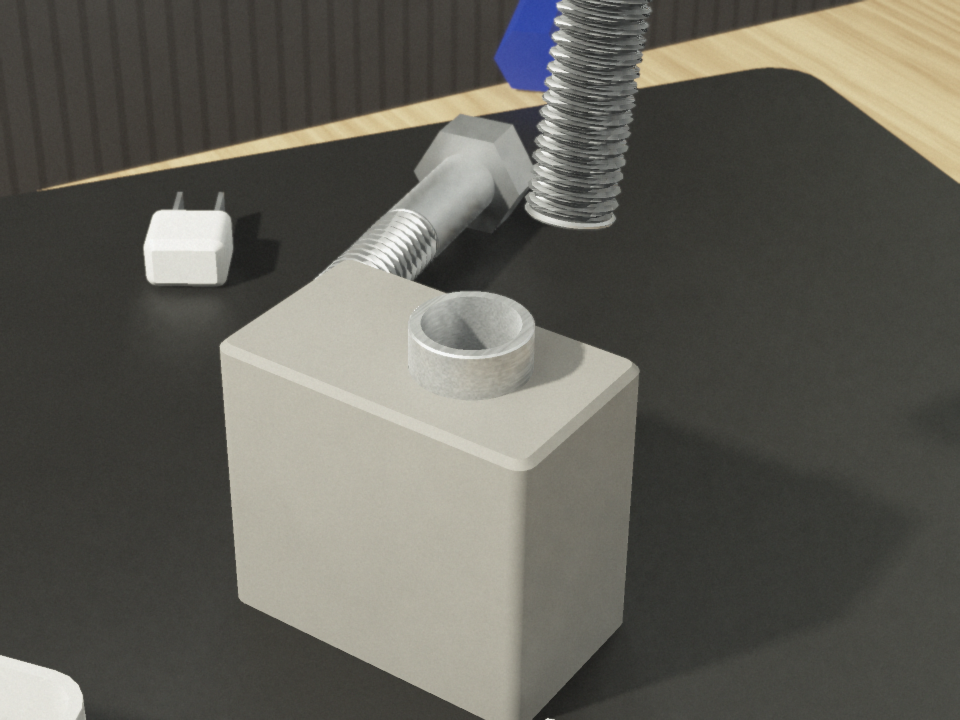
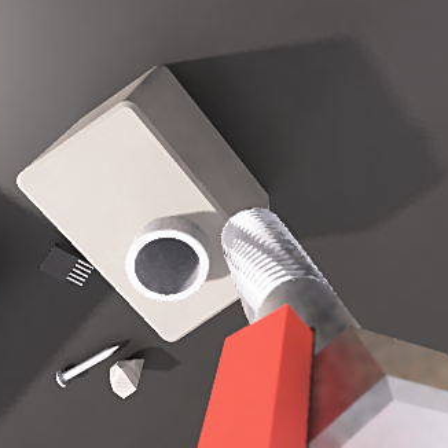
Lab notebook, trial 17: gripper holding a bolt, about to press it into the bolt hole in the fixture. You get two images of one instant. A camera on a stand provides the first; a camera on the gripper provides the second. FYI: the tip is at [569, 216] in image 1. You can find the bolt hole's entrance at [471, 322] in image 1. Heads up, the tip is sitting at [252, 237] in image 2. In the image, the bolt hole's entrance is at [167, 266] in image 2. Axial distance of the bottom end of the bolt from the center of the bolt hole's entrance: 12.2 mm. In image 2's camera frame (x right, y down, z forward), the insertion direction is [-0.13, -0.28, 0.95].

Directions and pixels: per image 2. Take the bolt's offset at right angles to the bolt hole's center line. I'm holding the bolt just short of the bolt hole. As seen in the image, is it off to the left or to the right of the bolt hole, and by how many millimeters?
To the right, 25 mm
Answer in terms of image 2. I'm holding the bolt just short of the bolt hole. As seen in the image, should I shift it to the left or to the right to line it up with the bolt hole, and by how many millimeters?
To the left, 25 mm
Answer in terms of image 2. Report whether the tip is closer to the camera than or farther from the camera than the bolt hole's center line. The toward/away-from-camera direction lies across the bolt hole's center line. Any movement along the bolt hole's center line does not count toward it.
Closer
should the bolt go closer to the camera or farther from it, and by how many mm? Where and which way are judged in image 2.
farther from the camera, 20 mm
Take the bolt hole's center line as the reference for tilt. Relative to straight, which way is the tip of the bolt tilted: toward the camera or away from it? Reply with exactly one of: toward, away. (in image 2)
away
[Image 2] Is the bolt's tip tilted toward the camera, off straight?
No.
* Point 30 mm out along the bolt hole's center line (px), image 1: [472, 194]
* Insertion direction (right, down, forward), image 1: [-0.01, 0.84, 0.54]
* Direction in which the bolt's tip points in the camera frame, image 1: [-0.14, 0.91, 0.38]
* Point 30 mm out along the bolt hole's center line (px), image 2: [151, 319]
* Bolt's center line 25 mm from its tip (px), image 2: [269, 266]
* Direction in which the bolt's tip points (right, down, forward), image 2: [-0.31, -0.15, 0.94]
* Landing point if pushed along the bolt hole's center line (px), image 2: [253, 220]
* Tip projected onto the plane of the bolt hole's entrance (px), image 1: [567, 265]
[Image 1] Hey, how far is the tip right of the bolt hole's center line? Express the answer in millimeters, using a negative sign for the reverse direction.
+20
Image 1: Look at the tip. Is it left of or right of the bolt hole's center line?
Right
